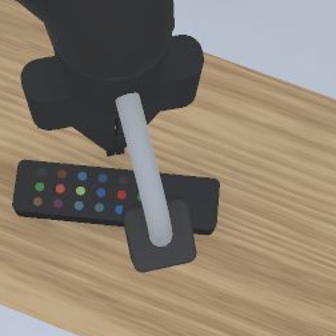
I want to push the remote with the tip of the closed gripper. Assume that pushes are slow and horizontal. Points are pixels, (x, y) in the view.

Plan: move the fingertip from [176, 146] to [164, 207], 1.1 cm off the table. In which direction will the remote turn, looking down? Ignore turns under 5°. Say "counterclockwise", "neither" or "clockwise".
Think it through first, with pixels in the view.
In the view, it goes mostly down.
The center of mass is at [116, 197].
The push's line passes right of the center of mass.
Pushing down, right of the center of mass, turns it clockwise.
Answer: clockwise
